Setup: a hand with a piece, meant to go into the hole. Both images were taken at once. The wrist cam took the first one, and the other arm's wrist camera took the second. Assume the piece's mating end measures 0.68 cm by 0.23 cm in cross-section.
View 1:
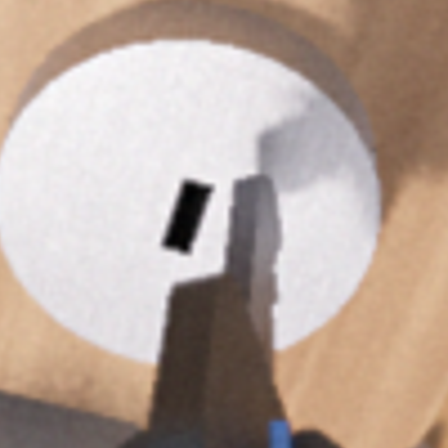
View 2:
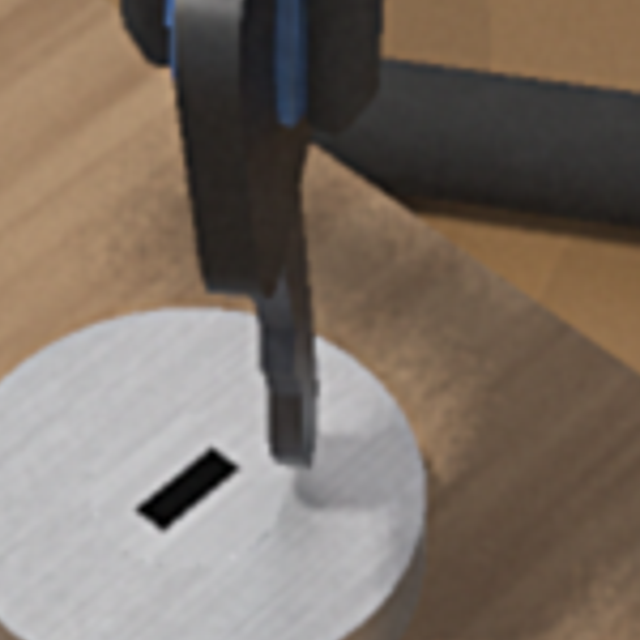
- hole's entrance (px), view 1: (186, 216)
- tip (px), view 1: (261, 191)
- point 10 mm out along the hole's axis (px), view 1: (180, 288)
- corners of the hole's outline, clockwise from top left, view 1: (182, 175), (216, 184), (190, 256), (157, 247)
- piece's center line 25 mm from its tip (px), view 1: (243, 393)
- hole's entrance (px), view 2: (187, 489)
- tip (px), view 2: (296, 454)
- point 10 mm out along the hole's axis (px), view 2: (175, 388)
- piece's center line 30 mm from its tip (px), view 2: (258, 96)
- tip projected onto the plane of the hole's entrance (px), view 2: (298, 477)
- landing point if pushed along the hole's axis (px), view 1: (261, 175)
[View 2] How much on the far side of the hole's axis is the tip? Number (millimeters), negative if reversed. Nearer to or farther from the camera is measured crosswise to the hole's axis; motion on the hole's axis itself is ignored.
0.3
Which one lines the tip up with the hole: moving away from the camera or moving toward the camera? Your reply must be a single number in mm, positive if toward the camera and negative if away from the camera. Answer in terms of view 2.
0.3
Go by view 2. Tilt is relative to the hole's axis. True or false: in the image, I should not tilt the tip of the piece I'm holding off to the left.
False
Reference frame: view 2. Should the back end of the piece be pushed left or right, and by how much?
Right, 2°
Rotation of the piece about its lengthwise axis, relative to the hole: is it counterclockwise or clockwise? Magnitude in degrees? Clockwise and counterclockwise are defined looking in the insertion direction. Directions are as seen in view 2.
counterclockwise, 34°
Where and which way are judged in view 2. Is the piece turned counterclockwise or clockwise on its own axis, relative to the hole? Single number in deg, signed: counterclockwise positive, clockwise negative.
34
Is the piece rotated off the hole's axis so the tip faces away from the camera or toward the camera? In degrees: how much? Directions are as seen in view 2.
toward, 1°
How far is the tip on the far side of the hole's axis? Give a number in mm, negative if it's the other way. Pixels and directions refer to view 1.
-4.4
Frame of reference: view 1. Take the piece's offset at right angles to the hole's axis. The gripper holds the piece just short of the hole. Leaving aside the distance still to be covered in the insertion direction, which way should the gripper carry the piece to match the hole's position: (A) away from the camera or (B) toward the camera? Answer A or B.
A
